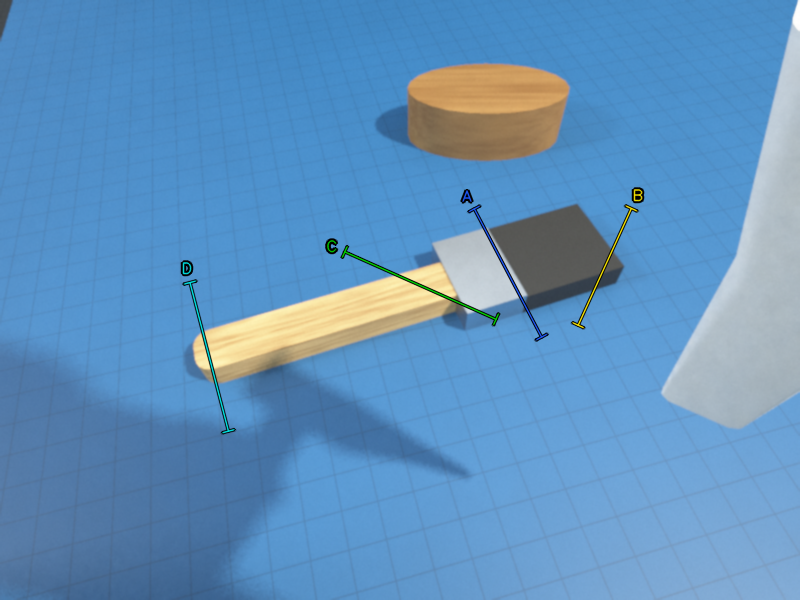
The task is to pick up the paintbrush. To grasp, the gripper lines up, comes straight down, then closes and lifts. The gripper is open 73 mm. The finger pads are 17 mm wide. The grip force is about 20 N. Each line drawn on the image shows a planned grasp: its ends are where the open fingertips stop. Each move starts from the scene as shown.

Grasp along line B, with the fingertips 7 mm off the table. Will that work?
No.

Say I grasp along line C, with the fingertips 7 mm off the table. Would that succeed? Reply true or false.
false
